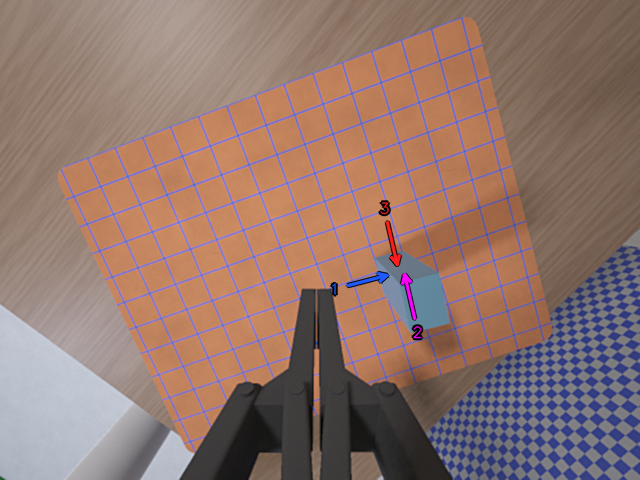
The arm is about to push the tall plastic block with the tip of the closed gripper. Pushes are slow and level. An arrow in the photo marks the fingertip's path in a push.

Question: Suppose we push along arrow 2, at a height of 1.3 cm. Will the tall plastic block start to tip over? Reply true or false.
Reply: false

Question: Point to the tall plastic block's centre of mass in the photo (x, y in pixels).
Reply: (406, 285)
